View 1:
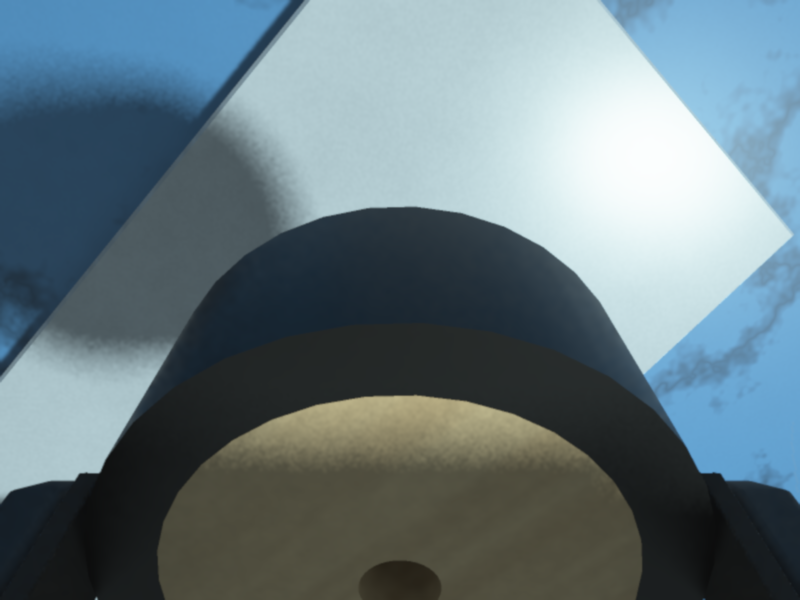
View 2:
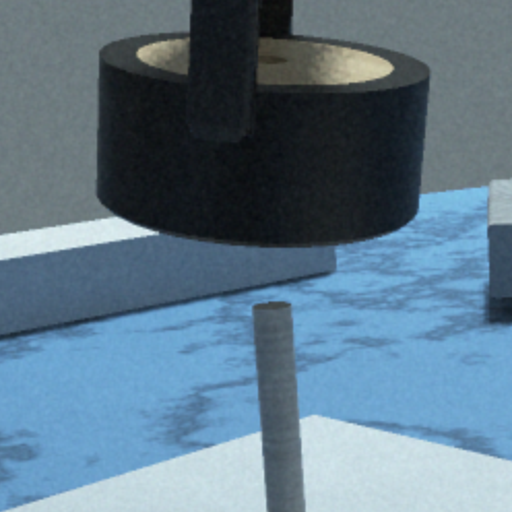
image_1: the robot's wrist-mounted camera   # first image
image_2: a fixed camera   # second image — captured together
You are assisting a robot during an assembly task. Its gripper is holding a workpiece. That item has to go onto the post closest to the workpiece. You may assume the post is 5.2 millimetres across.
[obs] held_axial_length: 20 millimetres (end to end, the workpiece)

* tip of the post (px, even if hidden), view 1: [277, 387]
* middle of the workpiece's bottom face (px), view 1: [399, 414]
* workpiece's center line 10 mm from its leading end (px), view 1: [399, 488]
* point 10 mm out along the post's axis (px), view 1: [270, 434]
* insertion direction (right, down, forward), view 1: [-0.11, -0.34, 0.93]
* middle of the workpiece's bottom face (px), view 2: [257, 202]
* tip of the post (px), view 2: [271, 305]
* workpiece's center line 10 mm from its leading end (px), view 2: [261, 130]
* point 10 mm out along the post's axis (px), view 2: [266, 230]
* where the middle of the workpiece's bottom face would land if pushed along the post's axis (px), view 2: [263, 286]
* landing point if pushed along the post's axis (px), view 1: [388, 362]

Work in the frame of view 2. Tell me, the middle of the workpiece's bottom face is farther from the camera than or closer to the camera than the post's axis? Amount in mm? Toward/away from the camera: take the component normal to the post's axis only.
13.2 mm farther

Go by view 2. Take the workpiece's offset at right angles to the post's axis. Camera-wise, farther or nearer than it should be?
Farther

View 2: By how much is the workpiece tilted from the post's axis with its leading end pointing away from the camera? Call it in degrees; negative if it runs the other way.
7

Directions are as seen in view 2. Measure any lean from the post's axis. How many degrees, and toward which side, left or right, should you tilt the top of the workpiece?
7 degrees, left

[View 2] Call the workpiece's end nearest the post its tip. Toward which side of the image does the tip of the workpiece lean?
Left
